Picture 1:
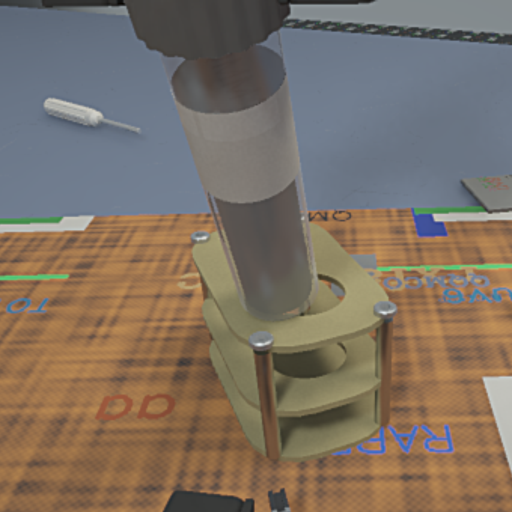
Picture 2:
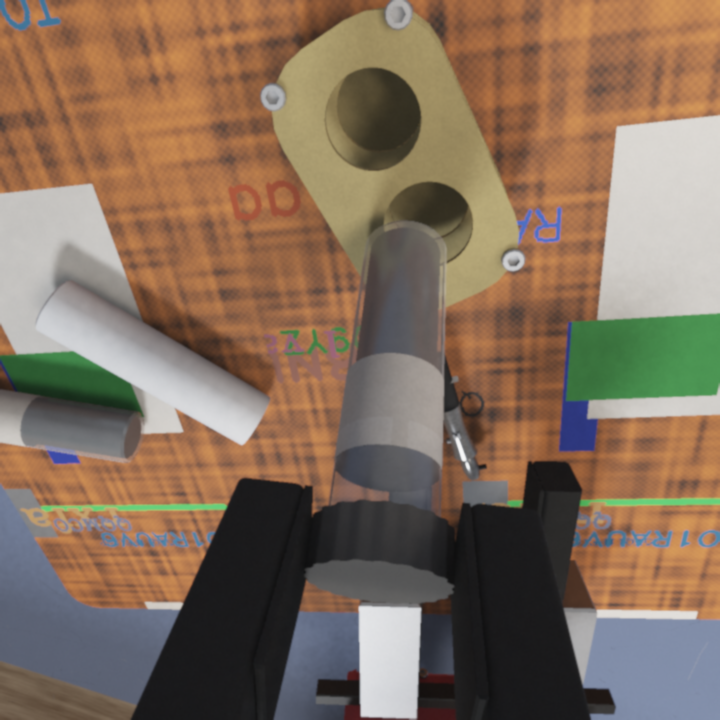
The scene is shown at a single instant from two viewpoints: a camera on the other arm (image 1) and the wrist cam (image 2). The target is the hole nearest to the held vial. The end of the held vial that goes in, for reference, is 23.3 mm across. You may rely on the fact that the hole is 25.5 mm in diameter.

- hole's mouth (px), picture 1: (303, 293)
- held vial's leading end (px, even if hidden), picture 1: (278, 290)
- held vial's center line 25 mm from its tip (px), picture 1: (264, 229)
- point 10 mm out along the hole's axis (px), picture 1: (301, 263)
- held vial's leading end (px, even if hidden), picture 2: (405, 250)
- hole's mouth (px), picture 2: (428, 226)
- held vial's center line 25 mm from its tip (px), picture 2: (400, 316)
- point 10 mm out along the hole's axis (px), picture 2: (427, 239)
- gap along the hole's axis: 4 mm
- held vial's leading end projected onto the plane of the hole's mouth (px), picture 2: (406, 245)
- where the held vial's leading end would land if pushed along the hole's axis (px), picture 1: (279, 302)
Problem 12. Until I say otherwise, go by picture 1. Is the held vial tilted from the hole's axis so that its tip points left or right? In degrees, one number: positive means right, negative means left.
+5
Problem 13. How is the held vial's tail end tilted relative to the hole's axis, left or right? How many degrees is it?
5° left
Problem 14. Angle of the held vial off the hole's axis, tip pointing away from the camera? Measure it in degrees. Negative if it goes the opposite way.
+21
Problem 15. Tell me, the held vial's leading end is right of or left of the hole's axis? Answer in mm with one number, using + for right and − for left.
-7
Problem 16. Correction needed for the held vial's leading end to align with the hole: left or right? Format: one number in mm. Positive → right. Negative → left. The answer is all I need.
+7
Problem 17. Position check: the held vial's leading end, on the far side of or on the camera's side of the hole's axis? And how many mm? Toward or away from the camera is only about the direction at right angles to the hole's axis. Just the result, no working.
4 mm to the camera's side
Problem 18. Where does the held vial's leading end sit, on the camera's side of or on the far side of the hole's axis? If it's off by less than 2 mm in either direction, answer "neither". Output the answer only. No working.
camera's side
